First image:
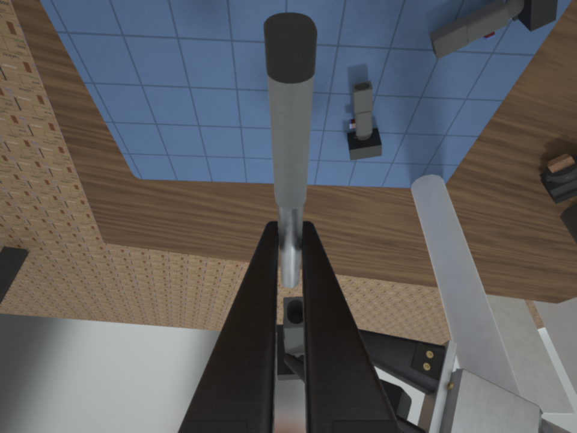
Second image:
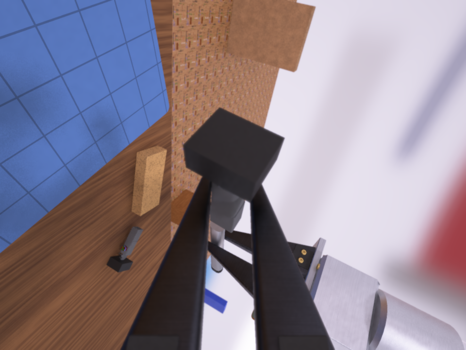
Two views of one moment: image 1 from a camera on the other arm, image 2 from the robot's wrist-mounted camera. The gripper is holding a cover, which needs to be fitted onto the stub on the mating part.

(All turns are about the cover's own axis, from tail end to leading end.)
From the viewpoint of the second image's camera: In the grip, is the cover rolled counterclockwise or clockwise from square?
clockwise

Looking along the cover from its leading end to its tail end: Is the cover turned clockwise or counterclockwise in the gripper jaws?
counterclockwise

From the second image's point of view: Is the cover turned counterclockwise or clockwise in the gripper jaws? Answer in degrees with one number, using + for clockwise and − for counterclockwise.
30

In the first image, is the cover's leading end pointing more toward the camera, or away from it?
toward

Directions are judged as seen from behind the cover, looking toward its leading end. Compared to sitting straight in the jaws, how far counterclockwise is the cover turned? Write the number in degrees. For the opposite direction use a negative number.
-30
